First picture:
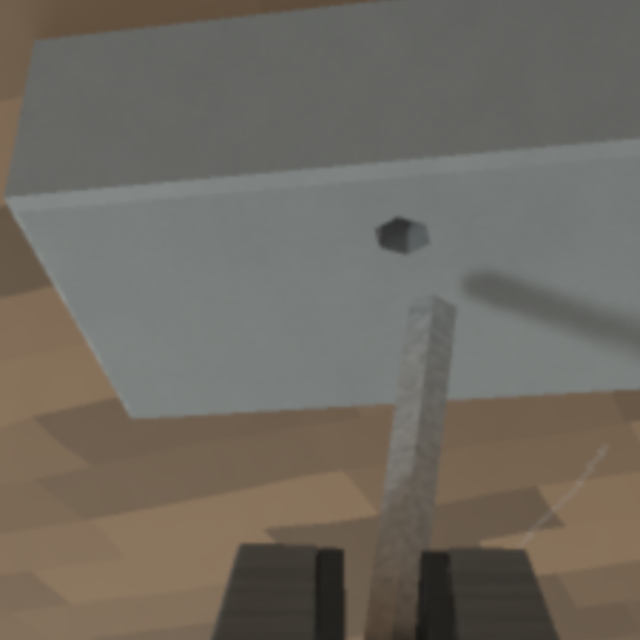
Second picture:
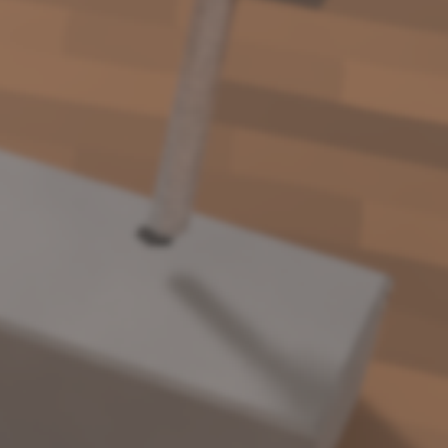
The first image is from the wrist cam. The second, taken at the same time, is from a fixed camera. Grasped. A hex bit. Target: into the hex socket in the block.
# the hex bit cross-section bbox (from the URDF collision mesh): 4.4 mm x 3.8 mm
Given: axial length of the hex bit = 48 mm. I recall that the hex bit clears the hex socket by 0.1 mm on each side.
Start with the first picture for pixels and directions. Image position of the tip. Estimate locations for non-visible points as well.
(432, 310)
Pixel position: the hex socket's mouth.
(402, 236)
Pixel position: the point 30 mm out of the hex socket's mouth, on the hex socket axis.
(383, 574)
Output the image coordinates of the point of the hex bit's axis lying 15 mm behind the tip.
(413, 460)
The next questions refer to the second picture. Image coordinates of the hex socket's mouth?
(154, 236)
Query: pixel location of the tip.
(167, 229)
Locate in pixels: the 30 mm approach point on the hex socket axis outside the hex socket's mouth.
(206, 13)
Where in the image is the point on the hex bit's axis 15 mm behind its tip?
(192, 110)
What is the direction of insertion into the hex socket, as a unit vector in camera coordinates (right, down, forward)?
[-0.05, 0.80, 0.60]
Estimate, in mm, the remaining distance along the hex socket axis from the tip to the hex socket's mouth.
4.4 mm
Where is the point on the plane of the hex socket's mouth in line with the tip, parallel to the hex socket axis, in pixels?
(159, 260)
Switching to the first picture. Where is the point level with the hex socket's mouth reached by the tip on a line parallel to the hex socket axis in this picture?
(434, 267)
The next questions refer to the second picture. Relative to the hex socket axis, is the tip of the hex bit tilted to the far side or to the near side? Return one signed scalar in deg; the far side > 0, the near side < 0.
-7
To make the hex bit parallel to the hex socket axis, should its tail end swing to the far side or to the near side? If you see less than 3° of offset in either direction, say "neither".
near side
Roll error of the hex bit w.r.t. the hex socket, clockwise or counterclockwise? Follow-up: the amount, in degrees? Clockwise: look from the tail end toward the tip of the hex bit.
clockwise, 13°
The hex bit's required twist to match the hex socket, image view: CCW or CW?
CCW
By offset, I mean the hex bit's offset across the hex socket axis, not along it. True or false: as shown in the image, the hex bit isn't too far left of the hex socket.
True
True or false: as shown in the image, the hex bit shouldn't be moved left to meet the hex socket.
False
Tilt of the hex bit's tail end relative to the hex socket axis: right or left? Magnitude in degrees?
left, 1°
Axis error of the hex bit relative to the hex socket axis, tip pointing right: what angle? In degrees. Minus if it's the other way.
1
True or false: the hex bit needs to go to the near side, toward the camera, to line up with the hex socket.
False
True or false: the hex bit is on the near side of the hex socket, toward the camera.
True
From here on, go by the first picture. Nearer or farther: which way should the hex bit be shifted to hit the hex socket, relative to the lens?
Nearer
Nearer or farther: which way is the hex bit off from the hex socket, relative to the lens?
Farther
